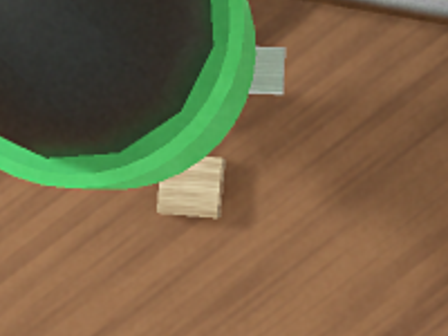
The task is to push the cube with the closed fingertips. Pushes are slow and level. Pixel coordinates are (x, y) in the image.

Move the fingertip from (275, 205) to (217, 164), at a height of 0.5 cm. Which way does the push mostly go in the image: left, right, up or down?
left

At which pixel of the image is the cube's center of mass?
(191, 185)

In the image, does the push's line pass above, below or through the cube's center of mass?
Above it

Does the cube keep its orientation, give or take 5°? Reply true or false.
false
